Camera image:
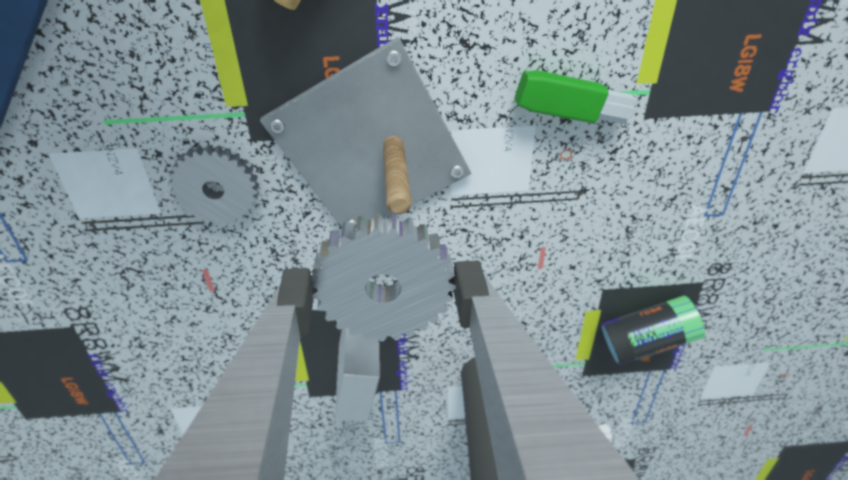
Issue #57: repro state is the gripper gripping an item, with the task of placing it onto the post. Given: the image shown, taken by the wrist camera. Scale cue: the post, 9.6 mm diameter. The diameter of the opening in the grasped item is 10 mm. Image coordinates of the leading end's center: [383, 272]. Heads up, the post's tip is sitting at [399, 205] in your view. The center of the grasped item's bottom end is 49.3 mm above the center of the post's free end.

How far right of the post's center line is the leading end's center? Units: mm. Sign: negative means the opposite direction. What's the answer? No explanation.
-7
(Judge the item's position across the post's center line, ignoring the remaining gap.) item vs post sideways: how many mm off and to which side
7 mm, left
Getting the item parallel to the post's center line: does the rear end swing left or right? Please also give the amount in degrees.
2° right
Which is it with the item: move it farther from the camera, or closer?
Move it farther from the camera, 8 mm.
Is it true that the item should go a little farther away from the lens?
Yes
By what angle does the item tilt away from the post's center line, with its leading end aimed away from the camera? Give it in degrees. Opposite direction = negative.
1
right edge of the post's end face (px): [407, 205]
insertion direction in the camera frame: [-0.07, -0.58, 0.81]
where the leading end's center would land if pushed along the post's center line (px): [380, 187]
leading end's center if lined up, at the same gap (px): [407, 292]
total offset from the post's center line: 11 mm
